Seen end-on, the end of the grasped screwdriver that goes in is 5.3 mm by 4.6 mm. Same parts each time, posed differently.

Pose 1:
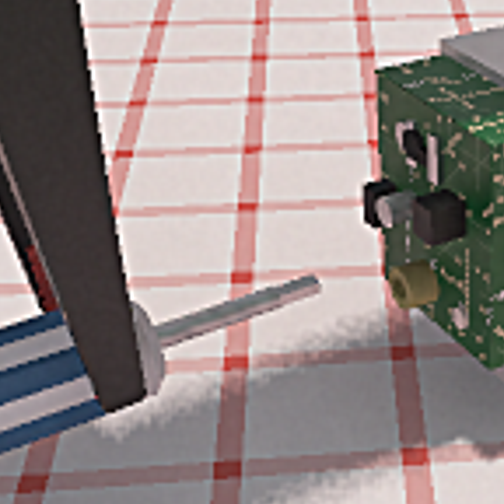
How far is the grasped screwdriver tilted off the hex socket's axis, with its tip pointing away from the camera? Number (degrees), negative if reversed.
0

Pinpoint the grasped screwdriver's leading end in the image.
[315, 283]

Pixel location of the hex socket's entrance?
[399, 289]

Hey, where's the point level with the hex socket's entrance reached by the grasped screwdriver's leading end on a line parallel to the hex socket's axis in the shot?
[374, 265]

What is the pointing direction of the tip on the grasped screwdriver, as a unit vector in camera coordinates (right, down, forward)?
[0.81, -0.34, 0.47]

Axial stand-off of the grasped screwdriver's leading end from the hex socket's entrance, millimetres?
15.2 mm

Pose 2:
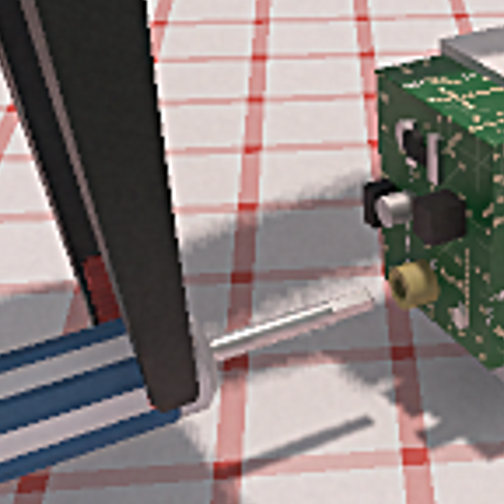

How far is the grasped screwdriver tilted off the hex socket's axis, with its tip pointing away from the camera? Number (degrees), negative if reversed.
0

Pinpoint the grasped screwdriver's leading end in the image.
[368, 299]

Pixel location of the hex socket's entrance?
[399, 289]

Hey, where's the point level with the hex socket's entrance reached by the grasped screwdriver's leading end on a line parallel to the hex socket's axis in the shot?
[399, 288]

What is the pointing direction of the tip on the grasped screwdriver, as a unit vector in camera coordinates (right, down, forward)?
[0.82, -0.32, 0.47]

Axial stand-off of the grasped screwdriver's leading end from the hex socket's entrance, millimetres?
8.0 mm
